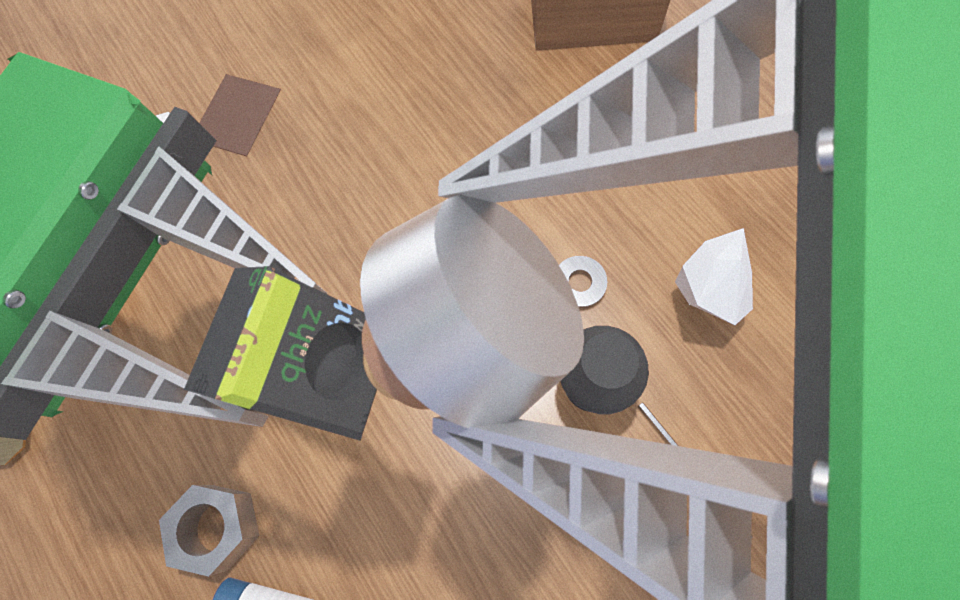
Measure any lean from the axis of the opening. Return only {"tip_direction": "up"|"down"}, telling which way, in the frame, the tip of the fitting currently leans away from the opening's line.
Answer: {"tip_direction": "down"}
